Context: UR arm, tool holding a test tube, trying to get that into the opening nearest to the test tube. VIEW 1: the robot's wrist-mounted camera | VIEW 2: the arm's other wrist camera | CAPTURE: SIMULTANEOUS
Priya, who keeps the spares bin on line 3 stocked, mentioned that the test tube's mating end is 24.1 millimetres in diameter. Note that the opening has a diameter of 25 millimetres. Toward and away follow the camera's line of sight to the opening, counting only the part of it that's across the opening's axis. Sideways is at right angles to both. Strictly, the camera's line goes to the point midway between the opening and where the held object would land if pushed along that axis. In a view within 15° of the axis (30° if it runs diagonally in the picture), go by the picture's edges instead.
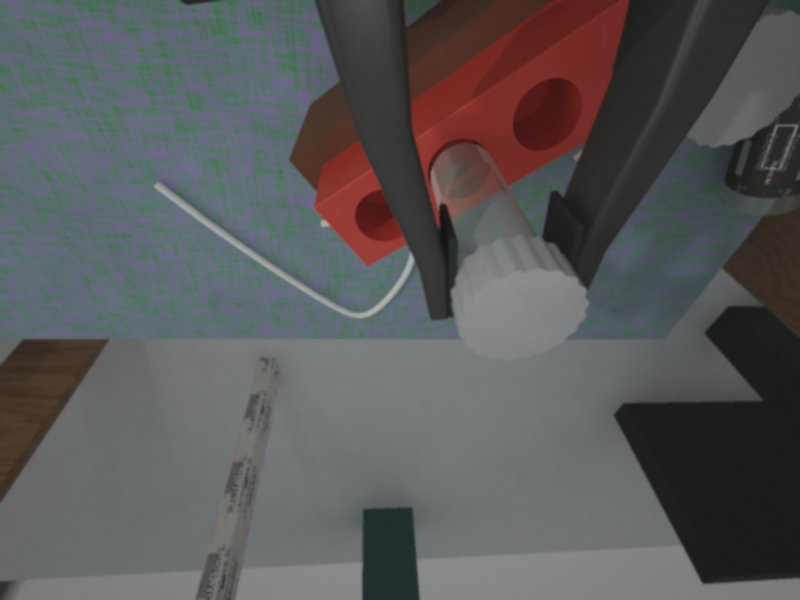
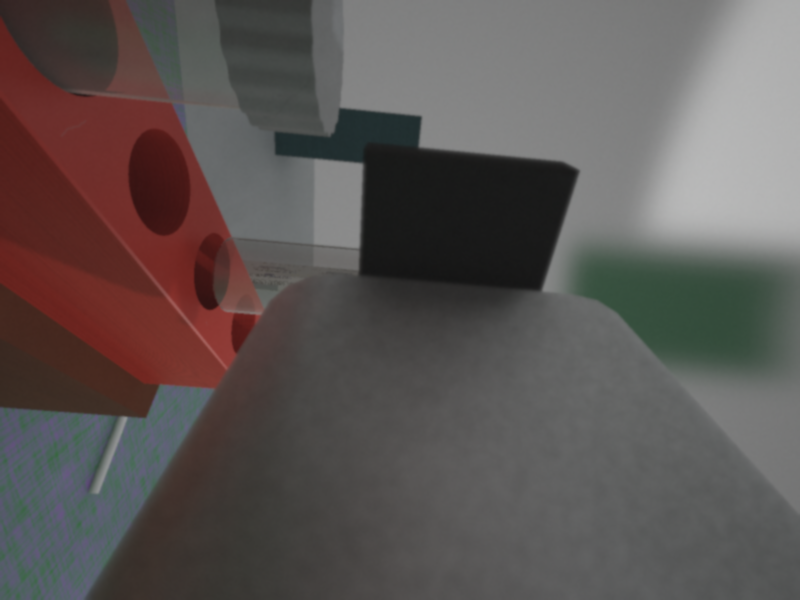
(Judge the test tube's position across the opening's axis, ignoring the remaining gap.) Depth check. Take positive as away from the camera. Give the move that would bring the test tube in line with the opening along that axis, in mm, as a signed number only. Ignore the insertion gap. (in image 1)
+0.8
